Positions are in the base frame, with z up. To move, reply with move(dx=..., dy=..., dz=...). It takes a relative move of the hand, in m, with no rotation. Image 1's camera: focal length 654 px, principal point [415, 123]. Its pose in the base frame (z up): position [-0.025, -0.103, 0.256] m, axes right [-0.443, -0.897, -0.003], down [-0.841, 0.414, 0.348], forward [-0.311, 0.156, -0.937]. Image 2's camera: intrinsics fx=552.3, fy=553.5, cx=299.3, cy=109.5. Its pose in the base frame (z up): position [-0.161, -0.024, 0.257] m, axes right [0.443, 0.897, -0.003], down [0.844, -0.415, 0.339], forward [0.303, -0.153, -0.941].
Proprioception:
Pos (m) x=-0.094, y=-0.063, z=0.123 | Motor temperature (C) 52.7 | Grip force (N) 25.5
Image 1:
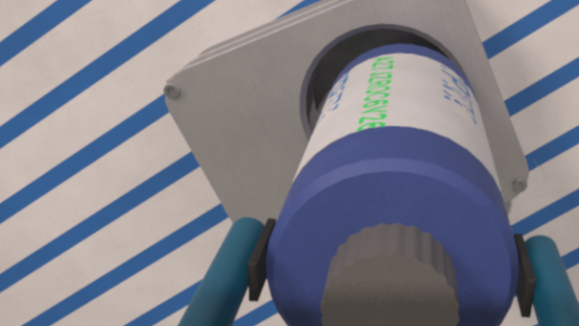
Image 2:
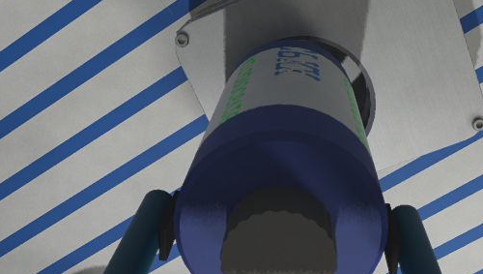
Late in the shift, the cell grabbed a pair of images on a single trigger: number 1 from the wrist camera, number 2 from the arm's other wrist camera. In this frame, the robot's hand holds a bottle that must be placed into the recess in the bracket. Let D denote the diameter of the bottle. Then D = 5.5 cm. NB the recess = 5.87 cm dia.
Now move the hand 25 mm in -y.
move(dx=0.000, dy=-0.025, dz=0.000)

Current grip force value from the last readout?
25.5 N

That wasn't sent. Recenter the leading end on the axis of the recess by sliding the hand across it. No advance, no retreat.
move(dx=0.005, dy=0.004, dz=0.000)
